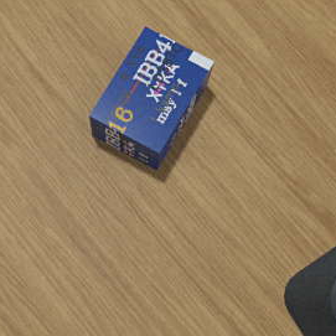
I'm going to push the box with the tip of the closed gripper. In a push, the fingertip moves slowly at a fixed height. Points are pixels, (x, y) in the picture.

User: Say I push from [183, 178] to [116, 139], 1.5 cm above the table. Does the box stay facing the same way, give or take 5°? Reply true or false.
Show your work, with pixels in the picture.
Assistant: In the picture, it goes mostly left.
The center of mass is at [151, 99].
The push's line passes below the center of mass.
Pushing left, below the center of mass, turns it clockwise.
Answer: false
